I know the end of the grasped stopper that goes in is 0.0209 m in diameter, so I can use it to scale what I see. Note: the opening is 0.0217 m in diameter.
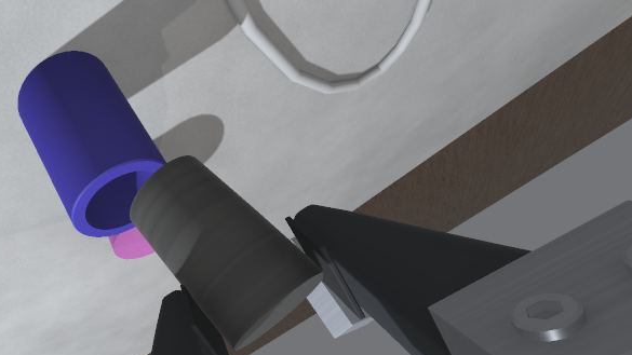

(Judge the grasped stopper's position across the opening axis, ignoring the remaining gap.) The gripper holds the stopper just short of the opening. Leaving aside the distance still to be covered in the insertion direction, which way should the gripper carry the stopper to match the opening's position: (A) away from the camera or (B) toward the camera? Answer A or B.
A

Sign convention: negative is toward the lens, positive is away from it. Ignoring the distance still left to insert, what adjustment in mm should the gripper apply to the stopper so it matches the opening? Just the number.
14.9

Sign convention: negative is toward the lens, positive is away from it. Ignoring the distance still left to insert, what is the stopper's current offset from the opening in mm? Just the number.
-14.9

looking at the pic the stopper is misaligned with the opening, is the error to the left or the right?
to the right

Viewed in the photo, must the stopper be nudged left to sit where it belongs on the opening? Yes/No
Yes

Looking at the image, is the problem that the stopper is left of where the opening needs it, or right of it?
It's right of it.

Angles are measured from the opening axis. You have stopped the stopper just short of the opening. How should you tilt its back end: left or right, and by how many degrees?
Left, 10.8°
